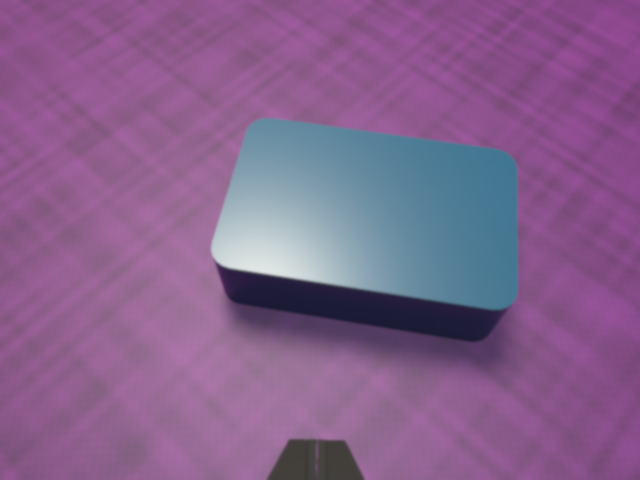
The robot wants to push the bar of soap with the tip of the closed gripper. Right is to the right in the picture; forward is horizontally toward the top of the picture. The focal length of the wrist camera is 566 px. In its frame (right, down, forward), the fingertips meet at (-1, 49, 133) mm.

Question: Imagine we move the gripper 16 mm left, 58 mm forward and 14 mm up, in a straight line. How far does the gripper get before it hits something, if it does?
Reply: About 38 mm

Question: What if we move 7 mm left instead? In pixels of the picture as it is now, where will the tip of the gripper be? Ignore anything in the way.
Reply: (287, 447)
